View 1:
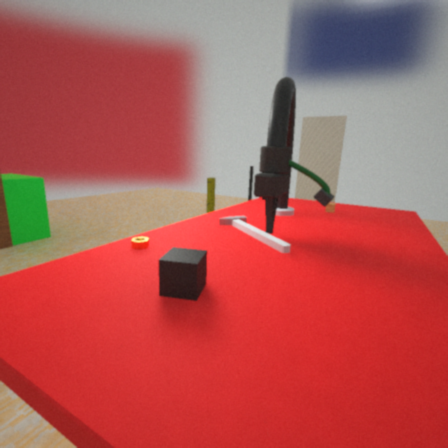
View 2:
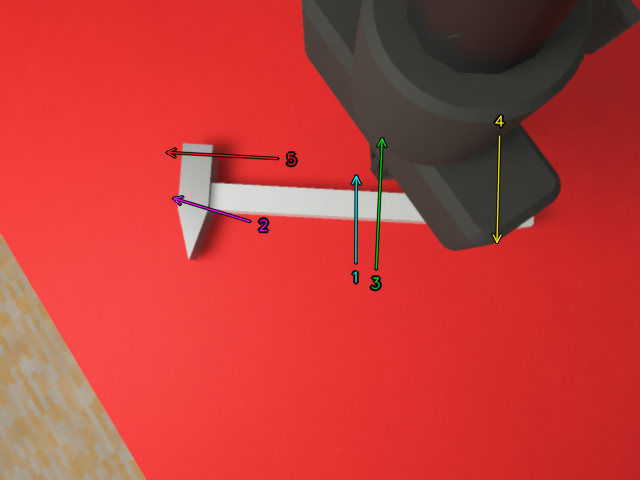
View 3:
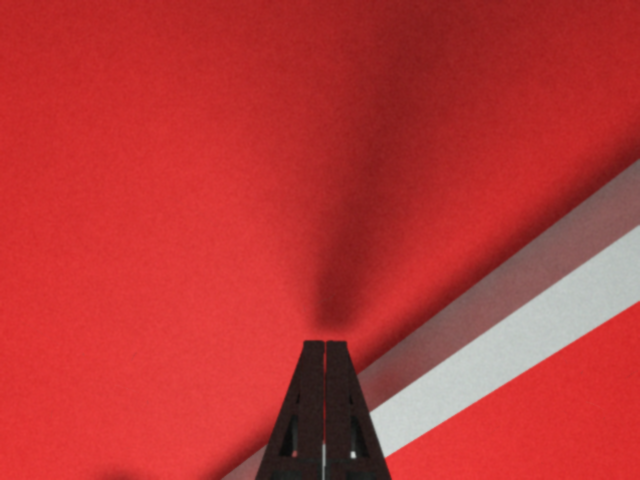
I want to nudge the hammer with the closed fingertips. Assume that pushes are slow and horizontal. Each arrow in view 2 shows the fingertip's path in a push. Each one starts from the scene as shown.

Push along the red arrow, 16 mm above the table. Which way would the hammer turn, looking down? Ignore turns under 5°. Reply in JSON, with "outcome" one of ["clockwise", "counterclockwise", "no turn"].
{"outcome": "counterclockwise"}

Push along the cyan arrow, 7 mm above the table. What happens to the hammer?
It slides, and turns counterclockwise by about 20° (seen from above).

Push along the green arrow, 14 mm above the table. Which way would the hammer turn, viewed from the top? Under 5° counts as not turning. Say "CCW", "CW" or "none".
CCW
